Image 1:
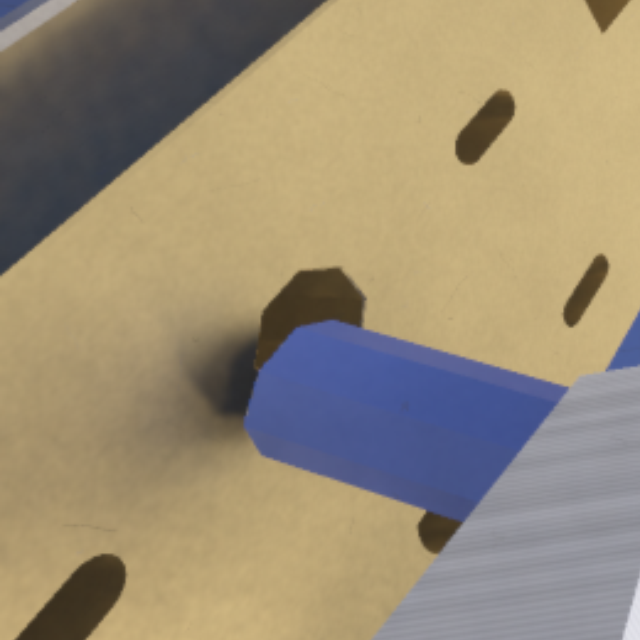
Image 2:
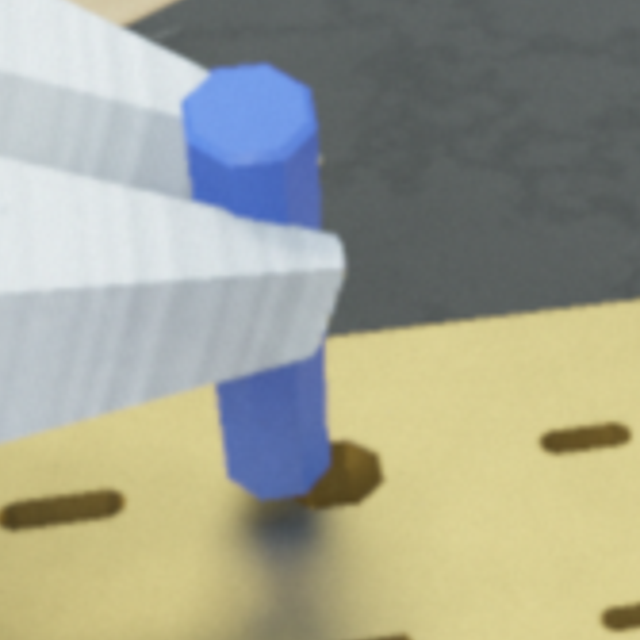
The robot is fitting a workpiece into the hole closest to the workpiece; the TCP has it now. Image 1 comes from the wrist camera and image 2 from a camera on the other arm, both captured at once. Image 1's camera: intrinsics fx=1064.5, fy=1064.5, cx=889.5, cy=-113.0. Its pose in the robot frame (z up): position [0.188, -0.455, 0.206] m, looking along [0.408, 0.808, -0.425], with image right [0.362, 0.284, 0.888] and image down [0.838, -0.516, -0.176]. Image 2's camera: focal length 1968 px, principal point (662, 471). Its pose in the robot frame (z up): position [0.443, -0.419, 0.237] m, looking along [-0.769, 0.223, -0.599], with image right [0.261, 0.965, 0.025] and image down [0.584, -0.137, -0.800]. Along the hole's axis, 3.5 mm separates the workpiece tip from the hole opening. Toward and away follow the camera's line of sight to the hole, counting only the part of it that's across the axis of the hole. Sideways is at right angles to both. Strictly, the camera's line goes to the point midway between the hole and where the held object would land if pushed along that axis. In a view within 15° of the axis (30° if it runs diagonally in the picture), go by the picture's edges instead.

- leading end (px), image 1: (292, 383)
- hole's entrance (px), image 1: (313, 330)
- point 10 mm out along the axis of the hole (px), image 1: (381, 335)
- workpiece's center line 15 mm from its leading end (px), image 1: (418, 422)
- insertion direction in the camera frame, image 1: [-0.91, 0.11, 0.39]
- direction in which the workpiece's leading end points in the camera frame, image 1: [-0.96, -0.14, 0.25]
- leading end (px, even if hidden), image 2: (276, 457)
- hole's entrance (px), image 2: (331, 473)
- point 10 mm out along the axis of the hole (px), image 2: (325, 408)
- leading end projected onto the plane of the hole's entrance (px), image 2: (278, 479)
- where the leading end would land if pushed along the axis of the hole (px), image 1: (268, 381)
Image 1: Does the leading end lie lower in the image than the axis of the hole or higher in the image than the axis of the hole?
lower
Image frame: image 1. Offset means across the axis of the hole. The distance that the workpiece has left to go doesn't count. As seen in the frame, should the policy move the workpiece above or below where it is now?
Above
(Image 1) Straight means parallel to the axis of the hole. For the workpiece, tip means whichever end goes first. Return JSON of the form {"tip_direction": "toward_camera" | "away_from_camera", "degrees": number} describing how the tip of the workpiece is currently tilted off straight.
{"tip_direction": "toward_camera", "degrees": 14}
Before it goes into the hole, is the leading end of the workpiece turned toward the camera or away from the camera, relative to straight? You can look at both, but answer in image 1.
toward
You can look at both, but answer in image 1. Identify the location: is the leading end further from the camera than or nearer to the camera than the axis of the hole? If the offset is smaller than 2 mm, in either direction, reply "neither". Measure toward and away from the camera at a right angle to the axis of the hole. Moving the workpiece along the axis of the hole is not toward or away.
nearer
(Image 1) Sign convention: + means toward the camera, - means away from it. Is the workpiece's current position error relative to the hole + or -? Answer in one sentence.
The error is +.
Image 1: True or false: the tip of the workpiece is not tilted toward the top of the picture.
False
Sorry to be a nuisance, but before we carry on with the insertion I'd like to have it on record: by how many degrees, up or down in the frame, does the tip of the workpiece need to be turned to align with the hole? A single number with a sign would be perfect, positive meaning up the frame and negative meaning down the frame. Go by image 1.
-9°
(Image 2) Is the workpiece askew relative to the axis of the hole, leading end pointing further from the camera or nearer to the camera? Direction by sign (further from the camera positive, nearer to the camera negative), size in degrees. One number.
17
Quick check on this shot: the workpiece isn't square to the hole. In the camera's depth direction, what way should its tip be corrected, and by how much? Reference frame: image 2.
Toward the camera, 17°
